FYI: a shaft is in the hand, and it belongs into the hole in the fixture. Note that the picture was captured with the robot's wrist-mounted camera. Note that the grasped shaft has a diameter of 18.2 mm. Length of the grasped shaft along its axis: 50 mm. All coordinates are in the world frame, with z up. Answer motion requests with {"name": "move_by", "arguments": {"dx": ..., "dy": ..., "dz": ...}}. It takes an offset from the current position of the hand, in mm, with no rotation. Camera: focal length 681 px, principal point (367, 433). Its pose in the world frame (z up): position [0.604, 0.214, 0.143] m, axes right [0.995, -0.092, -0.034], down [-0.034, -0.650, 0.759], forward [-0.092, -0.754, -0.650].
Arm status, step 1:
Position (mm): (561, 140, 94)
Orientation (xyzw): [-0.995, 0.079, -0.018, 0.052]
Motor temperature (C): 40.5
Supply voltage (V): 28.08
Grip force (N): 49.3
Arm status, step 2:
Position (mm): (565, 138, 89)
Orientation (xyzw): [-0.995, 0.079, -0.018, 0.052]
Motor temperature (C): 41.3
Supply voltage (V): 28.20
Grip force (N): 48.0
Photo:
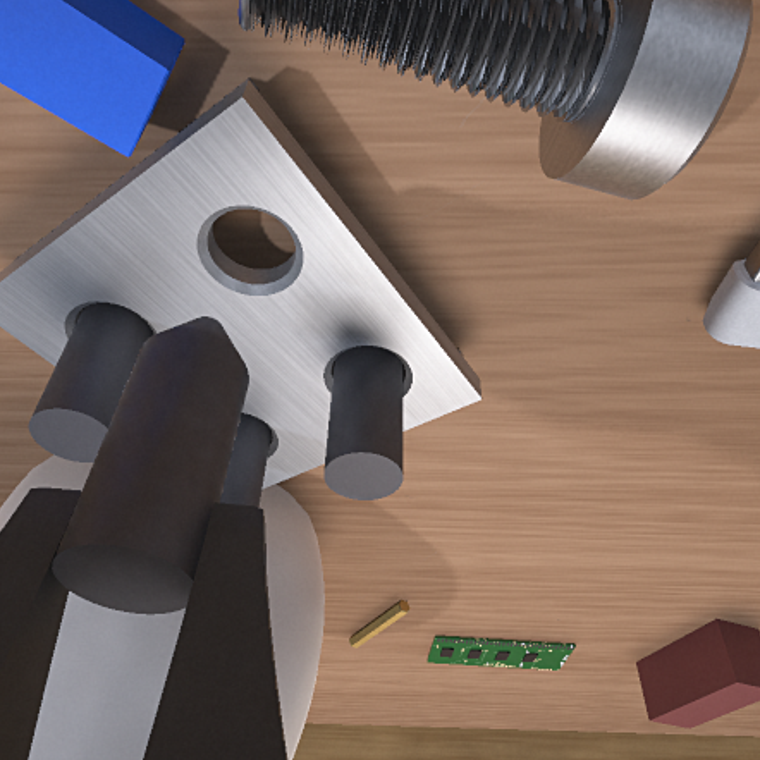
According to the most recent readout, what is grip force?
48.0 N
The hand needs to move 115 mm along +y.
{"name": "move_by", "arguments": {"dx": 0, "dy": 115, "dz": 0}}
